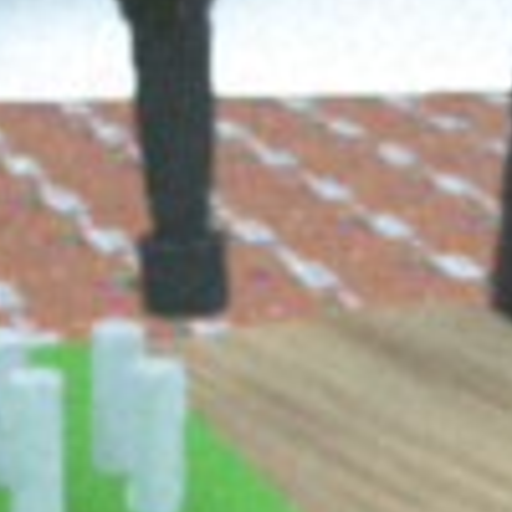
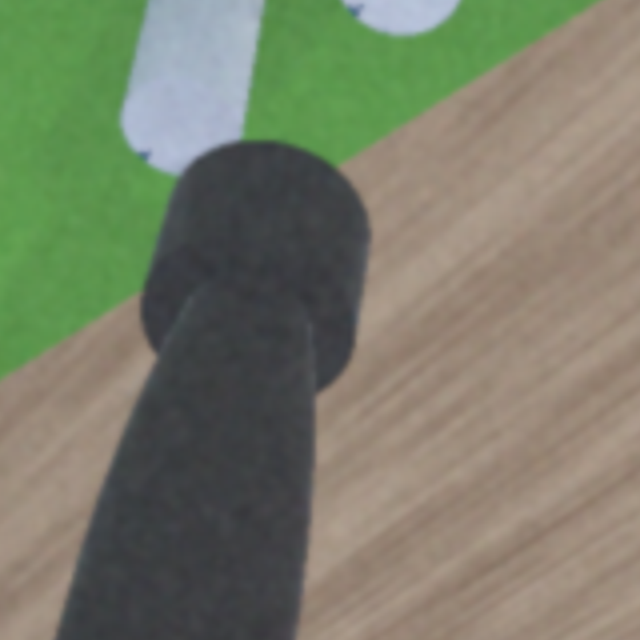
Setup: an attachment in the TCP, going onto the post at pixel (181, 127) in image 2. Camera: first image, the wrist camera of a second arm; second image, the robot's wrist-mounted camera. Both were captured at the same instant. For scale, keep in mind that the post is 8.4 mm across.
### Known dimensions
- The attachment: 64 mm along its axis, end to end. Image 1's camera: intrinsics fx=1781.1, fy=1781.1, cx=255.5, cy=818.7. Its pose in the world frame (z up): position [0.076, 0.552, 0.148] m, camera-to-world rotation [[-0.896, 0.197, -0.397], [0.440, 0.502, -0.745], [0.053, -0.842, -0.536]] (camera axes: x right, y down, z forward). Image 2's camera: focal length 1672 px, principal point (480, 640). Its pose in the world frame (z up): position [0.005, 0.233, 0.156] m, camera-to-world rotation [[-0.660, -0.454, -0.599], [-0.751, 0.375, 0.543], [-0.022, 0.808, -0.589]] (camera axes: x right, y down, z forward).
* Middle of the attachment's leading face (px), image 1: (185, 307)
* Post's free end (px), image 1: (157, 367)
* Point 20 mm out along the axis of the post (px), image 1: (160, 237)
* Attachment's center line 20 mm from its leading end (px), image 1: (178, 176)
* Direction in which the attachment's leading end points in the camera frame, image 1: [0.03, 0.84, 0.54]
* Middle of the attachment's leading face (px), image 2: (270, 226)
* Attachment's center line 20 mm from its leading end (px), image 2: (227, 418)
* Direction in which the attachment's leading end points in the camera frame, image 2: [0.05, -0.76, 0.65]
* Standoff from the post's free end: 7.8 mm
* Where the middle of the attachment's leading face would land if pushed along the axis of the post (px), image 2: (280, 154)
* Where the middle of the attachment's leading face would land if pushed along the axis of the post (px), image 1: (184, 356)
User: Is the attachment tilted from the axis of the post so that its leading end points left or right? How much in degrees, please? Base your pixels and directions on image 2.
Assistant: 2.8° right
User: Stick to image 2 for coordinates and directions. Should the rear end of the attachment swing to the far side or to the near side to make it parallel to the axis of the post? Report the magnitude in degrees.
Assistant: 4.0° to the far side
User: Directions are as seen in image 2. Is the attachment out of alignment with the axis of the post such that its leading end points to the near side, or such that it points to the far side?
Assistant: Far side
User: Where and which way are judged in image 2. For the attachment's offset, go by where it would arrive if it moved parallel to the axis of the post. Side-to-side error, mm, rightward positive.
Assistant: 7.2 mm
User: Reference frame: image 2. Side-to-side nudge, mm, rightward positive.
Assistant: -7.2 mm
